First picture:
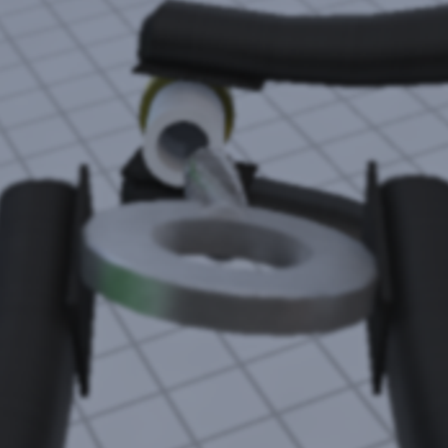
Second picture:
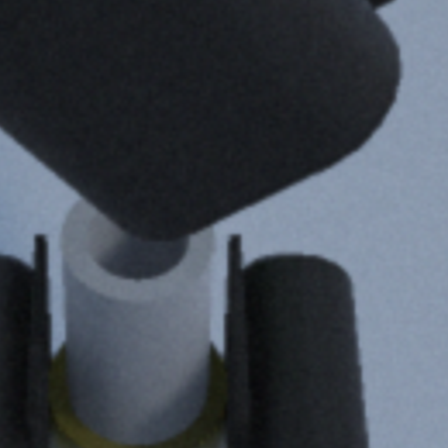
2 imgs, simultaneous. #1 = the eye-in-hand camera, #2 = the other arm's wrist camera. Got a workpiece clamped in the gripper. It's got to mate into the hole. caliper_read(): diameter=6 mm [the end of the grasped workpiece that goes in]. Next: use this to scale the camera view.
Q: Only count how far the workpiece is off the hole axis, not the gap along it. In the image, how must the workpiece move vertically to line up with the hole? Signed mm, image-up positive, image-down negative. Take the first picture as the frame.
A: -1 mm
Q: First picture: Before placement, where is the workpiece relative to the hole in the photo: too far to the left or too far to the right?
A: It's too far to the right.
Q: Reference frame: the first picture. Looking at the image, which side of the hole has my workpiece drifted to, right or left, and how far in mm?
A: Right, 3 mm
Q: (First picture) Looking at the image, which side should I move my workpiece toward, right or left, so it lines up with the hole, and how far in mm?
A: Left, 3 mm
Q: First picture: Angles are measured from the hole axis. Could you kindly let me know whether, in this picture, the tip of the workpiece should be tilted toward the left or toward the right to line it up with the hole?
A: The tip should be tilted toward the right.
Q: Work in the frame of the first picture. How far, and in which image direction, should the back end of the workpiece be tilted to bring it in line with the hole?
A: 3.5° to the left
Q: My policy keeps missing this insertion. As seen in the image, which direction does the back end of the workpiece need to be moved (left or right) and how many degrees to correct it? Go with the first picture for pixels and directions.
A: Left, 3.5 degrees
